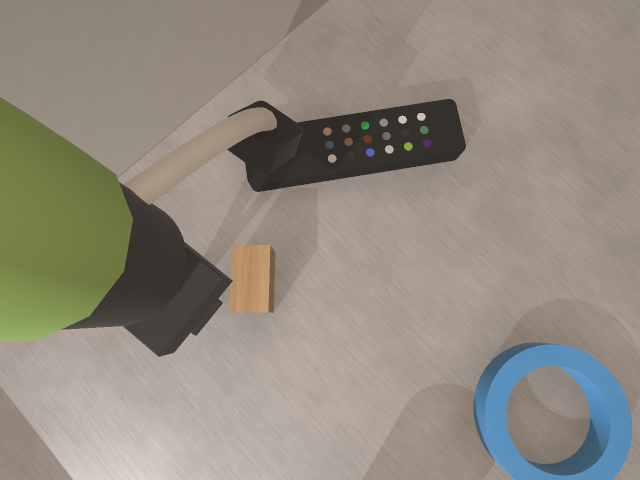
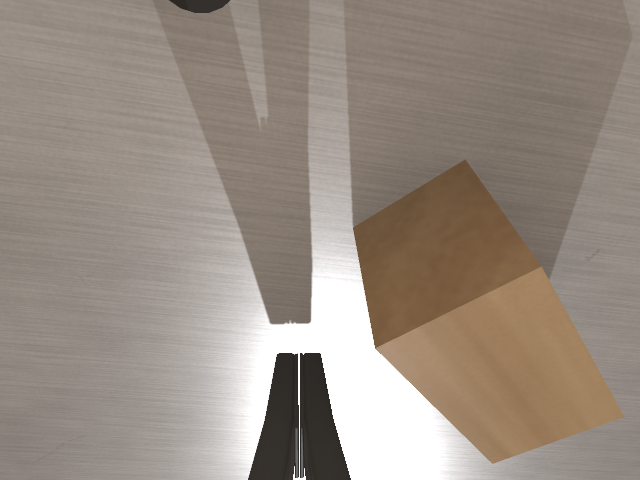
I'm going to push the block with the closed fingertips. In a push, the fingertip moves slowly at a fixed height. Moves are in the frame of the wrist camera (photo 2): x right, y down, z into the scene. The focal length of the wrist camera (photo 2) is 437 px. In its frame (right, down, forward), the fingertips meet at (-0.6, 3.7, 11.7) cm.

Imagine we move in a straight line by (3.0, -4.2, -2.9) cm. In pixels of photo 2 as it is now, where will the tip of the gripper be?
(440, 219)

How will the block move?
It slides, and turns clockwise by about 45° (seen from above).
